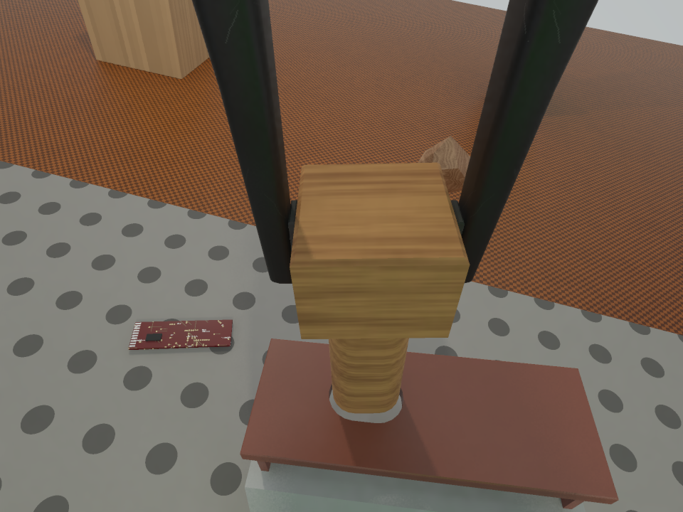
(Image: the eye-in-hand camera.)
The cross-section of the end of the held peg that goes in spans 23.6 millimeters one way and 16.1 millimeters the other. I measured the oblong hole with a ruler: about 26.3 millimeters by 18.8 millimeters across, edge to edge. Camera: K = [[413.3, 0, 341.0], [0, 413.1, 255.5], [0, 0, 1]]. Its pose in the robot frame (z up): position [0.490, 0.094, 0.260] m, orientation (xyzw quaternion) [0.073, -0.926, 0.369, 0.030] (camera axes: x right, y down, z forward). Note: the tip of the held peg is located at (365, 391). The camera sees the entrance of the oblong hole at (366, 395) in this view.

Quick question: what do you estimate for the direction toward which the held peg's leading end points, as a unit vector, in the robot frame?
[-0.13, 0.00, -0.99]

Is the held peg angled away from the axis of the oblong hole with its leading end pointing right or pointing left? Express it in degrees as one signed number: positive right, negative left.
+1

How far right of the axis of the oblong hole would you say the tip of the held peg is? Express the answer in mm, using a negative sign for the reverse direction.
-0.2

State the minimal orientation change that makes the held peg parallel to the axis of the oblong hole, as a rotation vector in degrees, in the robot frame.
[0, -1, 0]

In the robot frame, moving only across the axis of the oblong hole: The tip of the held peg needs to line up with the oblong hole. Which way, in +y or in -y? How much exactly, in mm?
1.4 mm +y

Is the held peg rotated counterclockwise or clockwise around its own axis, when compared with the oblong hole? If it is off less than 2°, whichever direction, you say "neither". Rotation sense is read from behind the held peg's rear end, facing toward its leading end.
counterclockwise

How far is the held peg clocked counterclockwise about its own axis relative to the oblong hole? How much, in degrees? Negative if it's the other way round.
+7

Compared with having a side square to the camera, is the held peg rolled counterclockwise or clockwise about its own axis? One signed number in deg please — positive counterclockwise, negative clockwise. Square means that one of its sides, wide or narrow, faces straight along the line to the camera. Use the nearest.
+5
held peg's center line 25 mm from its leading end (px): (367, 354)
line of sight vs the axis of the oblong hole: 25°
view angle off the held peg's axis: 26°

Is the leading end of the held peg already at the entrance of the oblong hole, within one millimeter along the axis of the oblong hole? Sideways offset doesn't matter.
yes
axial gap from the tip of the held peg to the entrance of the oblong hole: 0.4 mm
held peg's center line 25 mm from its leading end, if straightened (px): (368, 354)
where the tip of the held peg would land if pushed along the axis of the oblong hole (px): (365, 391)
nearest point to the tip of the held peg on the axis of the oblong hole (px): (366, 394)
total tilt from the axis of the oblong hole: 1°
